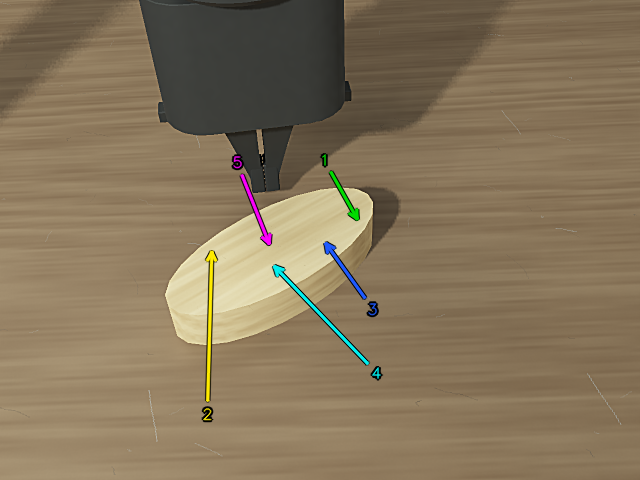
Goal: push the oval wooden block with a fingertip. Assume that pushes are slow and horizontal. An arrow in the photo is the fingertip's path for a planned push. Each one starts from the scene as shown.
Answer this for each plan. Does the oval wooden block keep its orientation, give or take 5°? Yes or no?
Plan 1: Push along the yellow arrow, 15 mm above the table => No
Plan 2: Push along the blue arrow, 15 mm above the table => No
